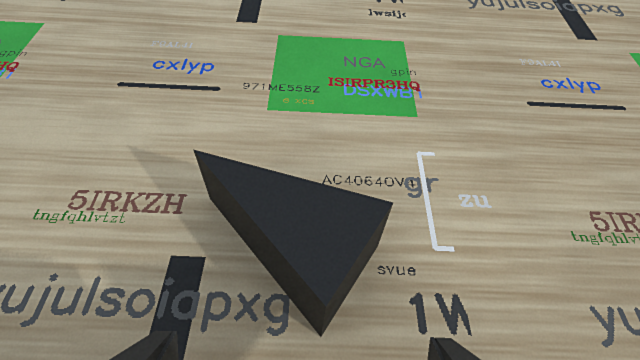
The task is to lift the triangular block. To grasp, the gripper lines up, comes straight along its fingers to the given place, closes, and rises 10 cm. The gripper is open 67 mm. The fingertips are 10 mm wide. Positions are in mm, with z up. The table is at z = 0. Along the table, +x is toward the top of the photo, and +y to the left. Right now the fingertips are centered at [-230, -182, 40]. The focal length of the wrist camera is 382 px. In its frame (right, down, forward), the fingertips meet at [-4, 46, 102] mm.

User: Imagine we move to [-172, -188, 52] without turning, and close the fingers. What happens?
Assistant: The fingers miss it, and close on air.
